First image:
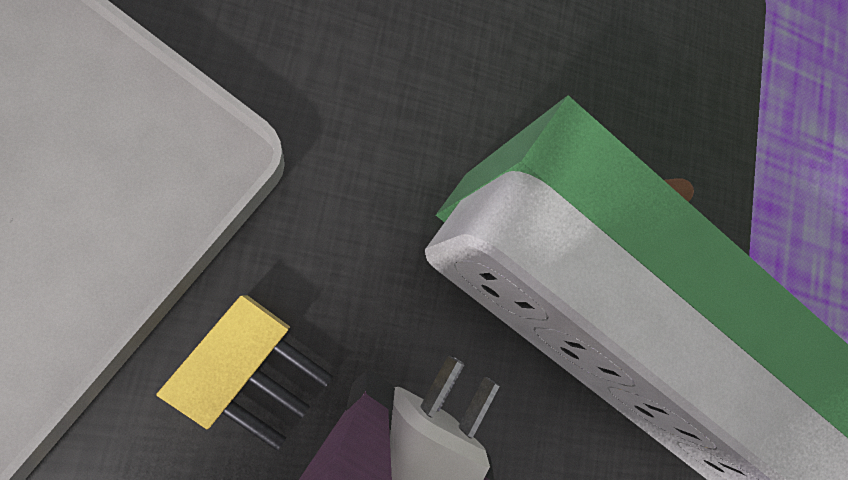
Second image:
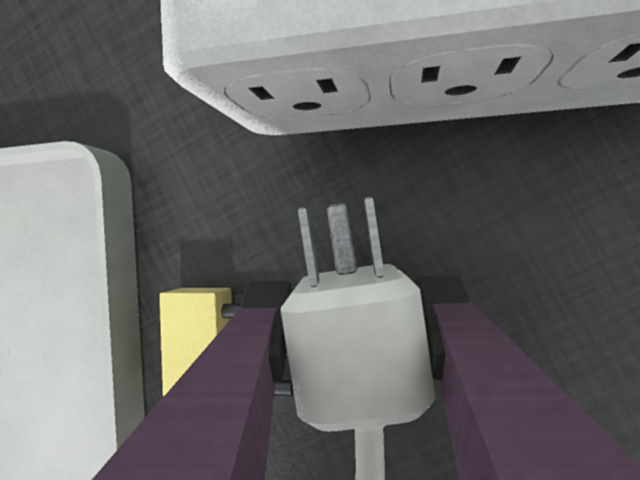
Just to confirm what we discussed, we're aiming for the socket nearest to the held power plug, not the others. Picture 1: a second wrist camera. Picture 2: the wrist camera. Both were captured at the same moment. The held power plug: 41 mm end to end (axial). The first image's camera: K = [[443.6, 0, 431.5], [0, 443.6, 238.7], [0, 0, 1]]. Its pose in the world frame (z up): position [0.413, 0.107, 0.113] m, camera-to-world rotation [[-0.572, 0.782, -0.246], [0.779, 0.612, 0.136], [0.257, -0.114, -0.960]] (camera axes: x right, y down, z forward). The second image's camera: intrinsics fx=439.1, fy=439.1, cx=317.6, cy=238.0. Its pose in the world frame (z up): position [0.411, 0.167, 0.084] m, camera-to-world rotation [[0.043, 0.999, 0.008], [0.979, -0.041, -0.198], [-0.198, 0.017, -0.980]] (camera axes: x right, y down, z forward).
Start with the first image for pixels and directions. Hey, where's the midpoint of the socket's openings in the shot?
[498, 291]
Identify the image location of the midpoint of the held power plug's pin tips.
[466, 364]
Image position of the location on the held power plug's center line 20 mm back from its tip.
[429, 431]
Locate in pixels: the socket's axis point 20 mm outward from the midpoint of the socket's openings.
[458, 352]
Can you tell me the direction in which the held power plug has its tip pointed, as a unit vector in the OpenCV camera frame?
[0.50, -0.85, 0.18]
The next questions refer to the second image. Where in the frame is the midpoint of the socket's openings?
[300, 97]
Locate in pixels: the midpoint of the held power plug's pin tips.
[335, 203]
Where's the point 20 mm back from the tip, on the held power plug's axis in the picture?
[350, 298]
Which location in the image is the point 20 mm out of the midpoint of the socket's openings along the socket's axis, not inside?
[304, 198]
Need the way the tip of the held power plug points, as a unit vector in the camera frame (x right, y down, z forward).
[-0.15, -0.99, -0.04]
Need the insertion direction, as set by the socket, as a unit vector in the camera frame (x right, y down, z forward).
[-0.04, -1.00, -0.01]
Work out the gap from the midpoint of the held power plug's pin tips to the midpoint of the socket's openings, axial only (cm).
2.10
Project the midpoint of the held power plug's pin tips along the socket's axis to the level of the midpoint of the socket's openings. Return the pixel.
[331, 101]
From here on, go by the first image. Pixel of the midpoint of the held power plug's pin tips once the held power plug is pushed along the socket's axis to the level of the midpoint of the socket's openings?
[506, 302]
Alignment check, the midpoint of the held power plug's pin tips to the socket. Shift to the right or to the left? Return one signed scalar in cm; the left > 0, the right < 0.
0.36
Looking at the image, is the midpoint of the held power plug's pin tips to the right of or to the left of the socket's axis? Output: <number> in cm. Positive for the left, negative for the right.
-0.36
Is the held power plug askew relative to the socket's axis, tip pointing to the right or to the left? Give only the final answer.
left
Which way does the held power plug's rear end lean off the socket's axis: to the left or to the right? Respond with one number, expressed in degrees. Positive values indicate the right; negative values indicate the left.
4
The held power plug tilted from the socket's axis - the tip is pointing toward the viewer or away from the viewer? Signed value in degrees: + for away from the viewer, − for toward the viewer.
-5
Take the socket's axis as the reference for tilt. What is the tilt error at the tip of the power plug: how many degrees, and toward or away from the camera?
5° toward the camera
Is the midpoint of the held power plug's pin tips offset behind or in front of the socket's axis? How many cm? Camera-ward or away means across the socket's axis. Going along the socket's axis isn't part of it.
0.61 cm behind
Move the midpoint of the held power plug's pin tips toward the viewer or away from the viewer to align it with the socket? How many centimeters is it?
0.61 cm toward
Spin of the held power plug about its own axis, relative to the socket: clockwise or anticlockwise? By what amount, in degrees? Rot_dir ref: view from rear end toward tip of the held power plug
7 deg clockwise
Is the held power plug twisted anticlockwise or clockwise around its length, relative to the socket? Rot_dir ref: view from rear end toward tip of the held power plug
clockwise
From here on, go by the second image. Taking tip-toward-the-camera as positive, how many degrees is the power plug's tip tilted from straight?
2 degrees
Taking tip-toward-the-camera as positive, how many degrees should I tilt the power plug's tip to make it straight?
-2 degrees
